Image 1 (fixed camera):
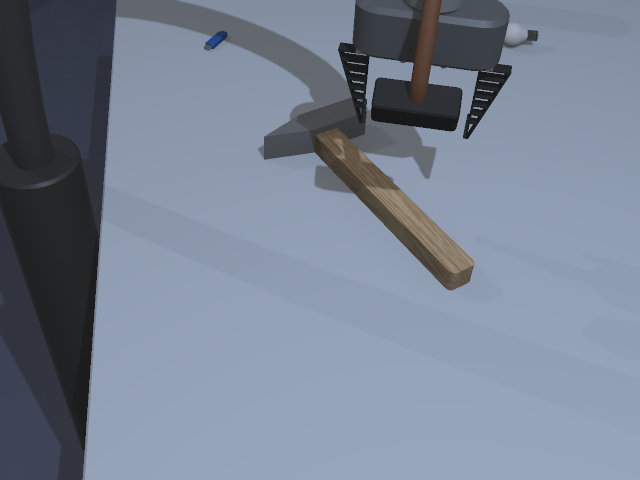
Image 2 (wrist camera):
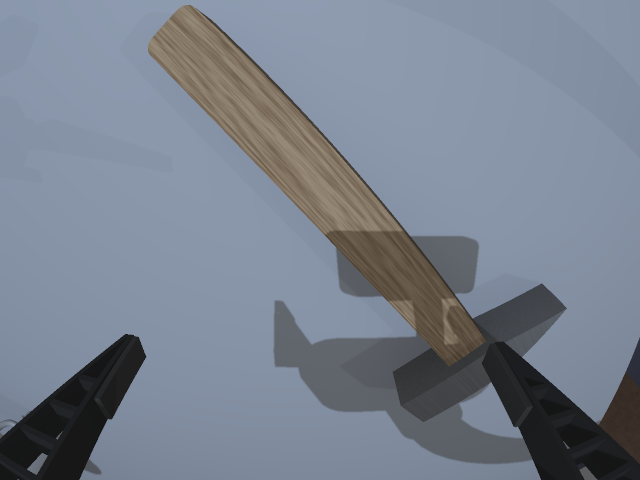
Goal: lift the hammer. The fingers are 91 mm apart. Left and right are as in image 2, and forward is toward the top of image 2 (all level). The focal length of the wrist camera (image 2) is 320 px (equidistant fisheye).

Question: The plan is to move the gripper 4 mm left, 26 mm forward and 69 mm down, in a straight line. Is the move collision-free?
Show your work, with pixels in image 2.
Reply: Path of the gripper's tip: (314, 361) to (306, 183)
Height above the table: 95 mm to 26 mm
Nothing is in the way.
Answer: Yes.

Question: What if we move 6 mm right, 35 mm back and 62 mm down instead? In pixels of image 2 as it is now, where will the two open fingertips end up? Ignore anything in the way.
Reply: (233, 316) and (424, 318)

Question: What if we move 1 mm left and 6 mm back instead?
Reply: (147, 362) and (476, 369)

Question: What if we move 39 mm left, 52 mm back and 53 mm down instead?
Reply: (152, 346) and (330, 360)
